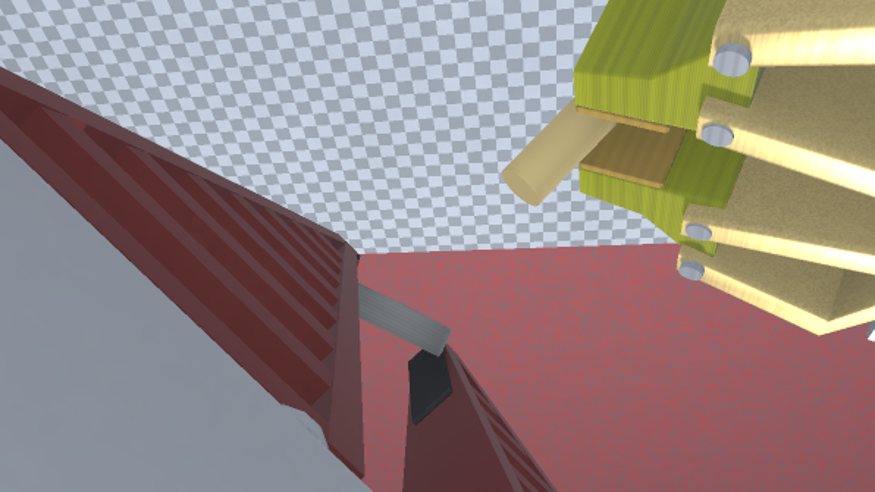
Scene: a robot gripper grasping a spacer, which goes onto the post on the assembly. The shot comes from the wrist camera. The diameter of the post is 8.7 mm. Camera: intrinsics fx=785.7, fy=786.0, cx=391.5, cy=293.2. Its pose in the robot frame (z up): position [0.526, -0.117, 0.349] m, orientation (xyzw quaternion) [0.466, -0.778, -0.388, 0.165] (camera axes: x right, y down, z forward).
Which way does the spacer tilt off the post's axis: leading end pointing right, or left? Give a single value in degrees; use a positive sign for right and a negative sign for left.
-18
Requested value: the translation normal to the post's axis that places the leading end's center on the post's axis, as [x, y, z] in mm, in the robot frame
[2.4, -3.7, 3.9]
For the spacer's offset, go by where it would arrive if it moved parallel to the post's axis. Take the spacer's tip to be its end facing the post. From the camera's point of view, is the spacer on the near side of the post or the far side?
The far side.
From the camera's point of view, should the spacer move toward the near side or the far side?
Toward the near side.
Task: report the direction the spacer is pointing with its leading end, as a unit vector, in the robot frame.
[0.29, -0.59, -0.75]
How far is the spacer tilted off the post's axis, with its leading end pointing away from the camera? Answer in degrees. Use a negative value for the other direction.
-4
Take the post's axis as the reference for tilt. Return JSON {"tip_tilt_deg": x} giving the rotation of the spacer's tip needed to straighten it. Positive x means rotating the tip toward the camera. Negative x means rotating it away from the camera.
{"tip_tilt_deg": -4}
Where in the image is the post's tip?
(520, 188)
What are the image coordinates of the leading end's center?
(396, 303)
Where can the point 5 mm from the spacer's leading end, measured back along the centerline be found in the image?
(383, 328)
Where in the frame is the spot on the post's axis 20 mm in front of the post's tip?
(441, 269)
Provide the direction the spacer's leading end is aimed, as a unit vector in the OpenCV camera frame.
[0.44, -0.90, 0.04]
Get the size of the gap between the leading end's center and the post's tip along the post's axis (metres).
0.0289
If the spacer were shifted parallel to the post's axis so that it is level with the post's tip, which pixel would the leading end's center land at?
(506, 189)
